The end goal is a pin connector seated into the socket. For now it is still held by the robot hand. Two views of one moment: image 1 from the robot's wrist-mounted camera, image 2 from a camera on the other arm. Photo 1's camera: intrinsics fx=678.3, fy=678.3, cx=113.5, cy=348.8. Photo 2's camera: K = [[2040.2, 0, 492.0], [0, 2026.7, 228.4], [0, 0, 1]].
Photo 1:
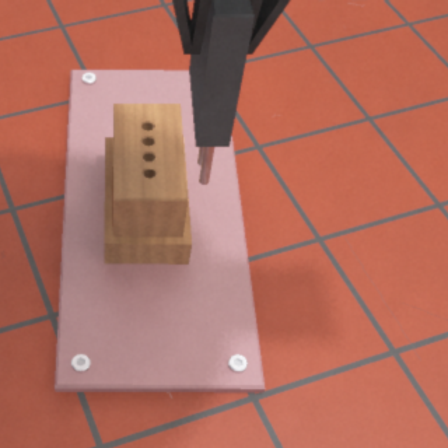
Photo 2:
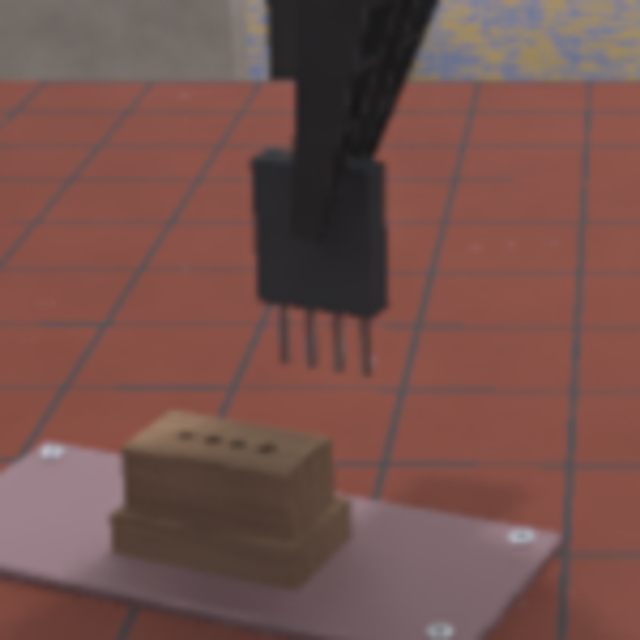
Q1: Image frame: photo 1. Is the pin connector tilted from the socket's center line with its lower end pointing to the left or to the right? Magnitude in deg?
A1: 0 degrees
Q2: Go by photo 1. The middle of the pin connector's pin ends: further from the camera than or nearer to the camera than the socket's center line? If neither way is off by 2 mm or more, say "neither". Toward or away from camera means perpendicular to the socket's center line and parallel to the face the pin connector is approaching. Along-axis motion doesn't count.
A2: nearer
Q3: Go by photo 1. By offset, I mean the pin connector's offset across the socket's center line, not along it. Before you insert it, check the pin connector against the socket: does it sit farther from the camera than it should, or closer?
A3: Closer
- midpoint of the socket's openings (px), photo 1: [148, 148]
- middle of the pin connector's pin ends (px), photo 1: [201, 153]
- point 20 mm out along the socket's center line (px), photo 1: [153, 72]
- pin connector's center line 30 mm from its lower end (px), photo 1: [221, 14]
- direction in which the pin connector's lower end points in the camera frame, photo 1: [0.00, 0.51, 0.86]
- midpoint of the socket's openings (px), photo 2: [226, 441]
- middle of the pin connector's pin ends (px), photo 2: [325, 368]
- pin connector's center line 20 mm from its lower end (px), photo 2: [321, 256]
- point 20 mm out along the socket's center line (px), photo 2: [219, 330]
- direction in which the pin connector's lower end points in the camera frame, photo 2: [0.01, 0.94, 0.34]
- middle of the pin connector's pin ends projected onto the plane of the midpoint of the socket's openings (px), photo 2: [328, 431]
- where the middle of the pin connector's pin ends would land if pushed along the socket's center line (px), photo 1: [195, 194]
